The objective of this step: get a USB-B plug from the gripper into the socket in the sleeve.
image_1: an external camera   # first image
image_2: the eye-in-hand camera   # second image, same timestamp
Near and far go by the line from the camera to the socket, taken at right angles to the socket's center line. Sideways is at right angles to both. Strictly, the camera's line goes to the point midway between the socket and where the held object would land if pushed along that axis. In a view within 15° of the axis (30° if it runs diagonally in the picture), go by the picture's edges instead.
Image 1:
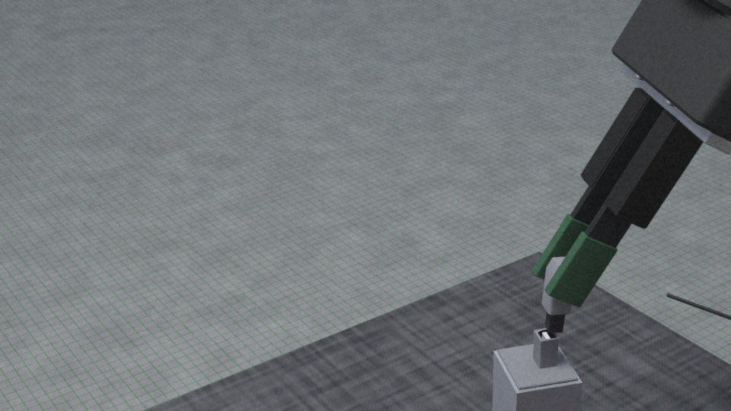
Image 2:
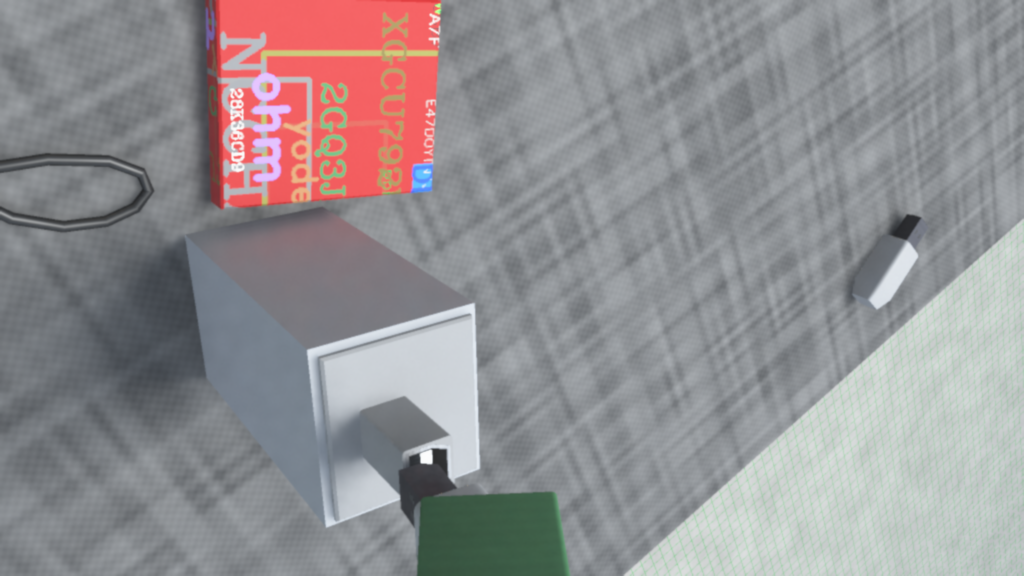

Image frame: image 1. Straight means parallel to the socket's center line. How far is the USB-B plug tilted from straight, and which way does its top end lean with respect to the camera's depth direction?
3 degrees, top end away from the camera

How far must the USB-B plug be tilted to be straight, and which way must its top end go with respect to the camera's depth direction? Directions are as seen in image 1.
3 degrees, top end toward the camera

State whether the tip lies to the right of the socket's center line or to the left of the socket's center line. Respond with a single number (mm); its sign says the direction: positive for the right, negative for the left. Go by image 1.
3.4

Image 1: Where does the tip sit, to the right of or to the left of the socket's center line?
Right

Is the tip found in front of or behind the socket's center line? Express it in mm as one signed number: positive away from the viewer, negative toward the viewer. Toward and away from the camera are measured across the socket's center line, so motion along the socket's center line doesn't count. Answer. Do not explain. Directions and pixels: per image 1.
1.2

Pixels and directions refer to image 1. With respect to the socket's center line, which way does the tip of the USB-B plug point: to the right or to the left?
Left

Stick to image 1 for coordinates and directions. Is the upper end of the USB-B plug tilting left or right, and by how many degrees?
Right, 4 degrees
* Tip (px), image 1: (553, 329)
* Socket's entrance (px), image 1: (546, 334)
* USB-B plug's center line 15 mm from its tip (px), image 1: (556, 303)
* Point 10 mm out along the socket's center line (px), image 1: (547, 318)
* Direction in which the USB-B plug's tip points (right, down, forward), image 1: [-0.05, 0.90, 0.42]
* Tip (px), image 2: (418, 482)
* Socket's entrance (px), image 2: (429, 469)
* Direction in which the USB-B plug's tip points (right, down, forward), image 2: [-0.47, -0.36, 0.81]
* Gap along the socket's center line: 2.7 mm
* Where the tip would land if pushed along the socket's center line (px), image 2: (411, 475)
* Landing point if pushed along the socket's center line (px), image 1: (553, 333)

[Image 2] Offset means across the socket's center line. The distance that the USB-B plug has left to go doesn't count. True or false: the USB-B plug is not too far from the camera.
True

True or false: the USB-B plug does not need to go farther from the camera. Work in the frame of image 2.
False

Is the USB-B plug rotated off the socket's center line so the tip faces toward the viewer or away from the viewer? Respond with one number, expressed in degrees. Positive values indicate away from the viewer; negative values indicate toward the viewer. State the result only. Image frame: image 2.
2

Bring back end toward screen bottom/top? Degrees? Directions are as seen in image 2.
Toward screen top, 5°

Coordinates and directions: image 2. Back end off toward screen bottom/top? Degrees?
Toward screen bottom, 5°
